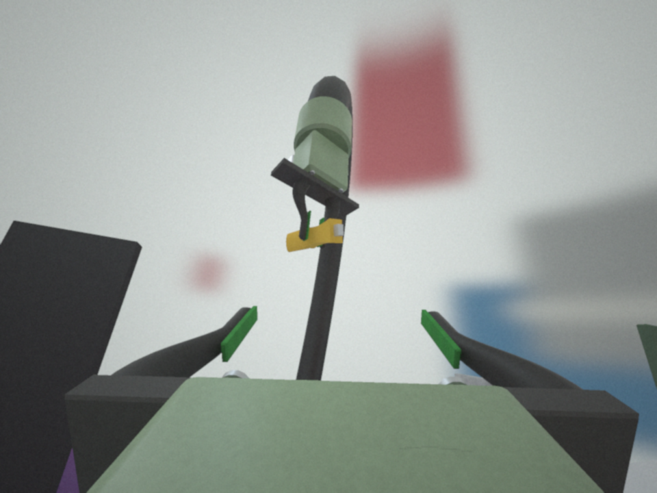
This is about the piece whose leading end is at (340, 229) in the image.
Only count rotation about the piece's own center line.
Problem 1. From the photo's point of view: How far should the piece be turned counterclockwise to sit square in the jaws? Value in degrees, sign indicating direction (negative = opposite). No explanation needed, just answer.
-19
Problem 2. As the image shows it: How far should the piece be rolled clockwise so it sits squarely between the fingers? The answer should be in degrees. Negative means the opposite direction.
19
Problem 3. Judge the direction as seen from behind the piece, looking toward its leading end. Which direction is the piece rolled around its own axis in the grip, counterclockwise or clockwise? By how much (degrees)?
Clockwise, 19°
